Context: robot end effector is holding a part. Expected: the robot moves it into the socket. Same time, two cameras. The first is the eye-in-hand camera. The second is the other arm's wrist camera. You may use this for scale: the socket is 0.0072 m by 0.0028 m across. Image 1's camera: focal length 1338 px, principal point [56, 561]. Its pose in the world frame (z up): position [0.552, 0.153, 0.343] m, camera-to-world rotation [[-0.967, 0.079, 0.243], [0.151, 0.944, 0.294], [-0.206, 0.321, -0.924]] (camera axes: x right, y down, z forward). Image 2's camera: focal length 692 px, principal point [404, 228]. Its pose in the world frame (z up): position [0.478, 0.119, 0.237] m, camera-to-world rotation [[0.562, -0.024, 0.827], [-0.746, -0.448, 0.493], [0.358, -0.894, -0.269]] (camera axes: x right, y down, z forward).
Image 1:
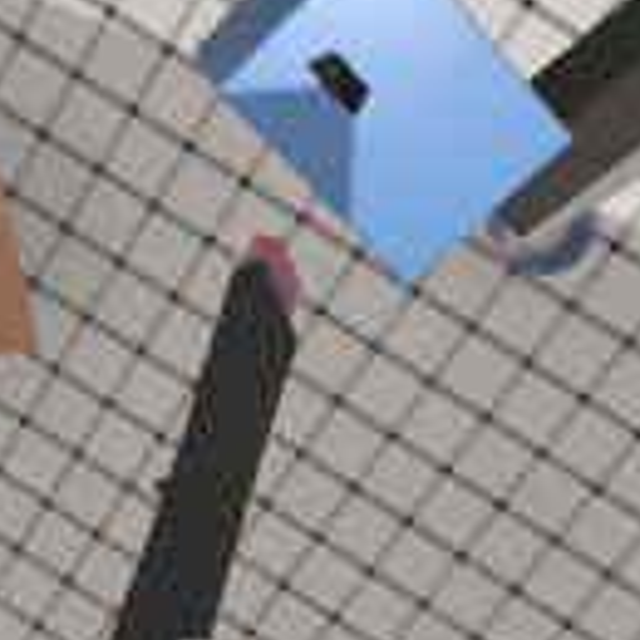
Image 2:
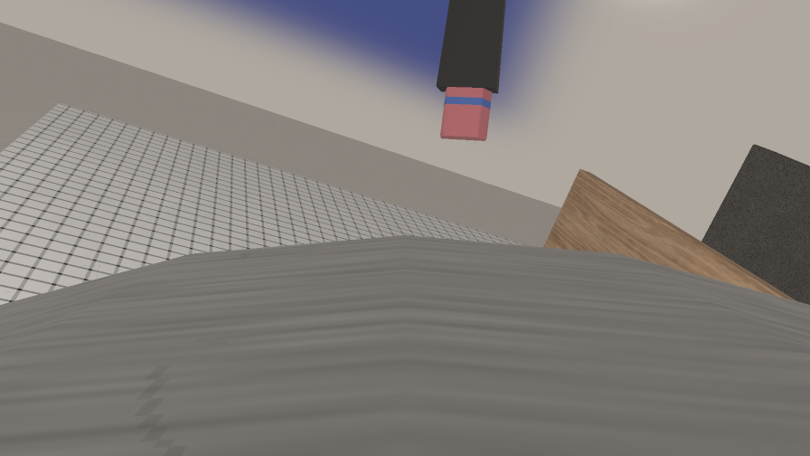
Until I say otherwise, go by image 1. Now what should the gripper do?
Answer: Swing the part's tail end 18 degrees right and 9 degrees up in the image, pivoting on its tip. Turn it 20 degrees counterclockwise, as seen from its tail end. Move the part 9.5 mm right and 8.8 mm up in the image. Then guide it straight in.
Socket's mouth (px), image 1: [341, 81]
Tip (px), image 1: [279, 263]
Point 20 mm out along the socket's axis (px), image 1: [394, 145]
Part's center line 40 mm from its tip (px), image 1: [180, 582]
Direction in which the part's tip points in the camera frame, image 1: [0.27, -0.67, 0.69]
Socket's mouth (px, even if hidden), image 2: [457, 339]
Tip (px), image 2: [461, 138]
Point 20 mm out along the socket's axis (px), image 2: [461, 183]
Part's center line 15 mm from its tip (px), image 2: [474, 29]
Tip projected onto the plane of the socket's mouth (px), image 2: [457, 301]
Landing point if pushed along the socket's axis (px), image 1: [236, 172]
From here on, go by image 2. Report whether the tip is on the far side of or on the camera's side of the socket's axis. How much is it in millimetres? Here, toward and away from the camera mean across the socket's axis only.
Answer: Far side, 12.9 mm
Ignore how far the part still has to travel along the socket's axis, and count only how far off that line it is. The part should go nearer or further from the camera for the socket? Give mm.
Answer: Nearer, 12.9 mm.
